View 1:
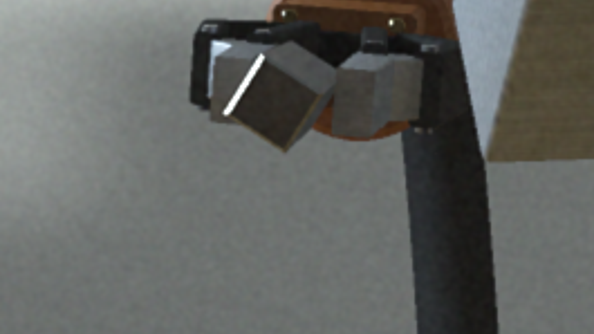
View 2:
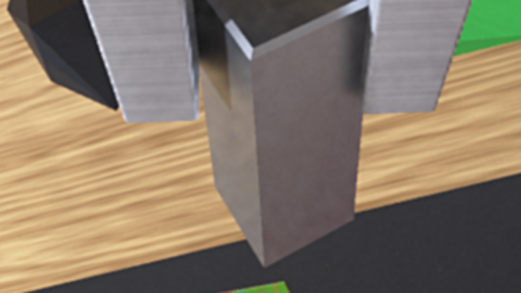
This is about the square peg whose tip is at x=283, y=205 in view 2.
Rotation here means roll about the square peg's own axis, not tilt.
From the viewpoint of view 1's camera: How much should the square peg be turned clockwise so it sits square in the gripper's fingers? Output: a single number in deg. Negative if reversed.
-28

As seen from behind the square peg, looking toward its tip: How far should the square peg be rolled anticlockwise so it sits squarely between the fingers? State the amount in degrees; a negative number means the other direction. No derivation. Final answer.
-28

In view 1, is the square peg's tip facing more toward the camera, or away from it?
Toward

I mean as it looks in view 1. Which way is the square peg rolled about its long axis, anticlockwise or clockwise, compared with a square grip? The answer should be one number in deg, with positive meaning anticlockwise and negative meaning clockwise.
-28

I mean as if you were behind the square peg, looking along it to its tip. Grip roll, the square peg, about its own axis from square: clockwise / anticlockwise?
Anticlockwise
